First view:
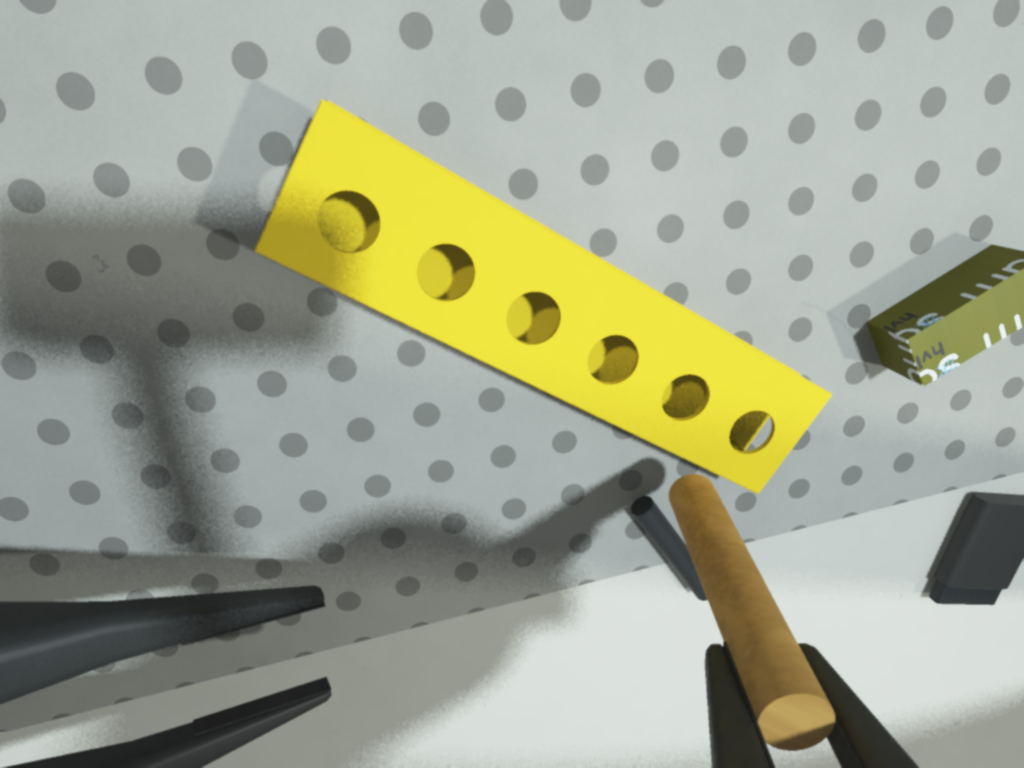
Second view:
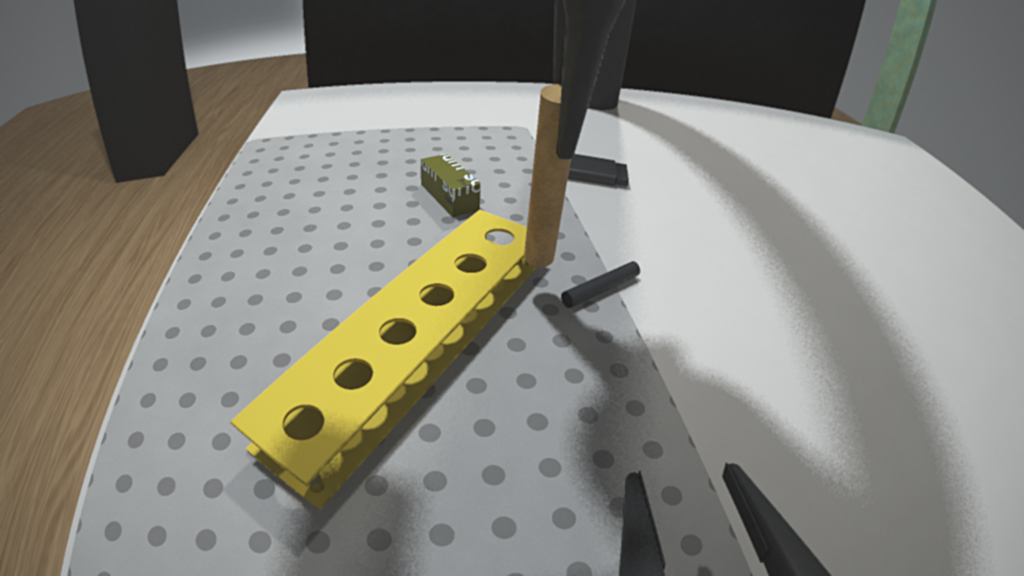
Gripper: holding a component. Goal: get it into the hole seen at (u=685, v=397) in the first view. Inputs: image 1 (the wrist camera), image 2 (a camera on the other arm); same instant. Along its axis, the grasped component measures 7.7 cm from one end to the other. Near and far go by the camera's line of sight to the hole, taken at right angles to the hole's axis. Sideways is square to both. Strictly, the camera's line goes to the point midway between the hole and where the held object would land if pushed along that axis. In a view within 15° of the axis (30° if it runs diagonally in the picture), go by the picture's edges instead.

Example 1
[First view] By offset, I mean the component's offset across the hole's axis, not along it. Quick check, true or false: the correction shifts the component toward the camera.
True
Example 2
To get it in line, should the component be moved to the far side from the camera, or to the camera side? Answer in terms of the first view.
To the camera side, 23.8 mm.
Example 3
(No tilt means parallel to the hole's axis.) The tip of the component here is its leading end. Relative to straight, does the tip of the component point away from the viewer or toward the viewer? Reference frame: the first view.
away
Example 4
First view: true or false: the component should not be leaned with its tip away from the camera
true
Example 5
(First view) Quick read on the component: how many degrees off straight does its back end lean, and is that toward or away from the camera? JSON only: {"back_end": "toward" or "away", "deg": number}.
{"back_end": "toward", "deg": 9}
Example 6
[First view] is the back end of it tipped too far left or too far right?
left
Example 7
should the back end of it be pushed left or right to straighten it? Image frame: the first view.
right
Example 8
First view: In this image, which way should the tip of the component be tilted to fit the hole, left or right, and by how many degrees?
Left, 7 degrees
